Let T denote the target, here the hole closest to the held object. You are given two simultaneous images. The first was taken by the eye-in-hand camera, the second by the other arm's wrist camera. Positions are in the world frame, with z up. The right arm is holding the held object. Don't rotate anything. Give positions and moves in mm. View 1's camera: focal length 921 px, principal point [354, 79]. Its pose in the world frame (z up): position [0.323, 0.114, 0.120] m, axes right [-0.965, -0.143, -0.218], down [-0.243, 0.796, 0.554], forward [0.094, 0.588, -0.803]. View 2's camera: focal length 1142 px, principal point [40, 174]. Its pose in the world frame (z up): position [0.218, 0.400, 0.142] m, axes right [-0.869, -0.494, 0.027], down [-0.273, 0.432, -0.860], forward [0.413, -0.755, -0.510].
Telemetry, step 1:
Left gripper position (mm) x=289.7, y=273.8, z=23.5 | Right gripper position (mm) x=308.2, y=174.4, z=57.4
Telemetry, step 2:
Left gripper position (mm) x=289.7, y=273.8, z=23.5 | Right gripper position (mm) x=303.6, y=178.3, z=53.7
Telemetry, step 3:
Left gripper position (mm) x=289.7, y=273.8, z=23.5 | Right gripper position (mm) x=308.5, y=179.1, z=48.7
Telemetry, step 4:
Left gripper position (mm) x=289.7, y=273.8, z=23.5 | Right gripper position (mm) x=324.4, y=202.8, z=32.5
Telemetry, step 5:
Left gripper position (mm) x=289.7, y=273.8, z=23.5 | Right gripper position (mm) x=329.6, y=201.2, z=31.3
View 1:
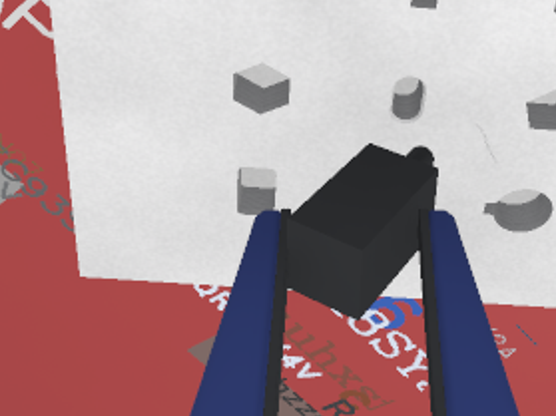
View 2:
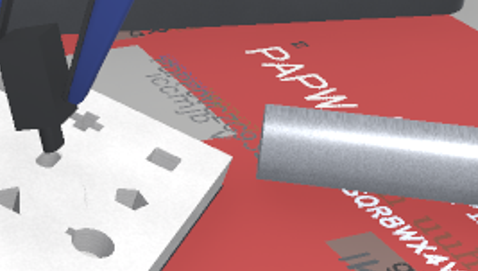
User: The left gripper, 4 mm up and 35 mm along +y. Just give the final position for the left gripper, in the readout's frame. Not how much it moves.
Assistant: x=289.7, y=308.8, z=27.5
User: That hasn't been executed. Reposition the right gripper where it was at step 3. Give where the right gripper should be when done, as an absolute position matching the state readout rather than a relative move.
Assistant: x=308.5, y=179.1, z=48.7
